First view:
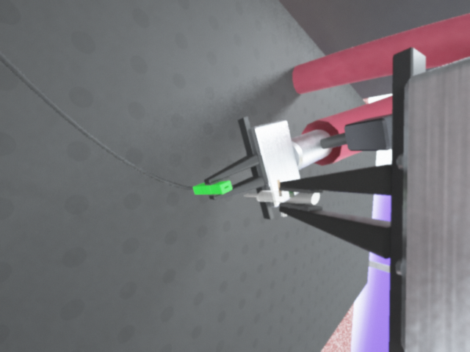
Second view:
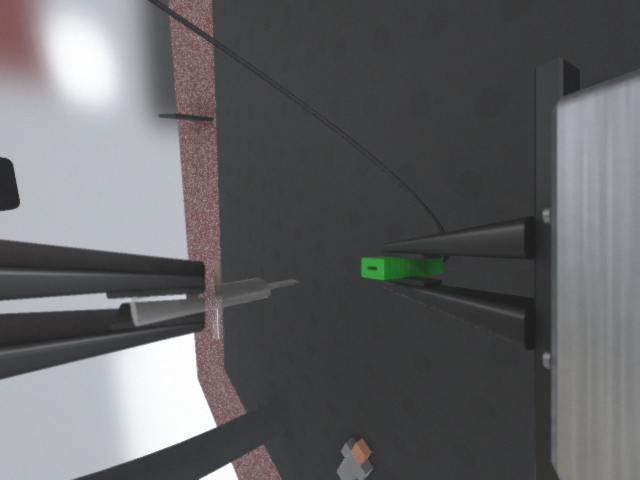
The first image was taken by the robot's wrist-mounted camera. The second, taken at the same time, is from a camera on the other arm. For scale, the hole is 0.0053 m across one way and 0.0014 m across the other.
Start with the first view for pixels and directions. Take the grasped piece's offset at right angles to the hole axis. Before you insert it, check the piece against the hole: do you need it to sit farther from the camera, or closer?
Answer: Farther
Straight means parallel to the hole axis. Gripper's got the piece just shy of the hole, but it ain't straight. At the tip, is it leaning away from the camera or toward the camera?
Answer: Toward
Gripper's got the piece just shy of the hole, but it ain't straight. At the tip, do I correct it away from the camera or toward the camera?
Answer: Away
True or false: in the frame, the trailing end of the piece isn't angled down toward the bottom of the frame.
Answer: False
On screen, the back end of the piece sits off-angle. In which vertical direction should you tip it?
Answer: Up
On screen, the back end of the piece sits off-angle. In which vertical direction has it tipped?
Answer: Down
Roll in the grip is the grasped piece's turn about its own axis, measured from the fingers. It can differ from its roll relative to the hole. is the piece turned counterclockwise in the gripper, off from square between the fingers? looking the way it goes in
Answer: yes
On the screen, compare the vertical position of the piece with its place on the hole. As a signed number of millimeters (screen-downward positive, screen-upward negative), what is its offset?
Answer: +6.7 mm
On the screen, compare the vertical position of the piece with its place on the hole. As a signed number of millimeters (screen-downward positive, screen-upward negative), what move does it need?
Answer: -6.7 mm
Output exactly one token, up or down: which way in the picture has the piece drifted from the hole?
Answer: down
